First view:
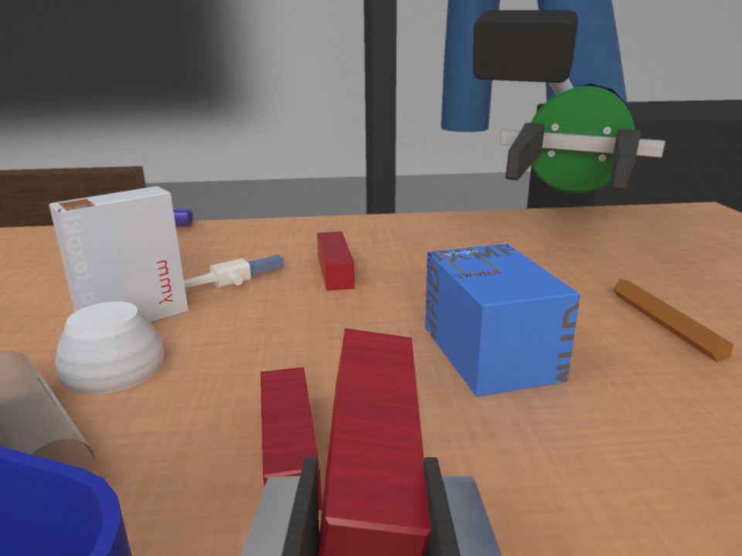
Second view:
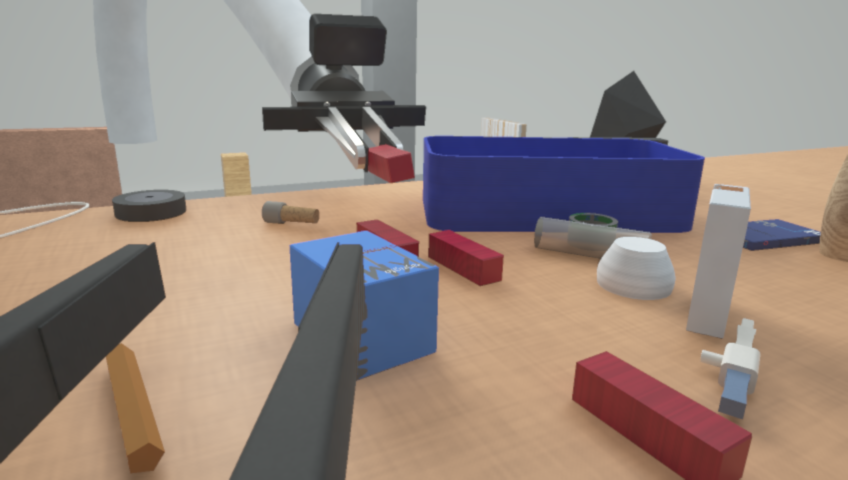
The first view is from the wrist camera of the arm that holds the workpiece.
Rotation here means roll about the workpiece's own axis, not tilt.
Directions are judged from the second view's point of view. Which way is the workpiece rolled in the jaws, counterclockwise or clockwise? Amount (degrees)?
Counterclockwise, 9°

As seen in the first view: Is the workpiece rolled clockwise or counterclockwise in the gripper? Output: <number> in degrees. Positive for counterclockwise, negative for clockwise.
-9
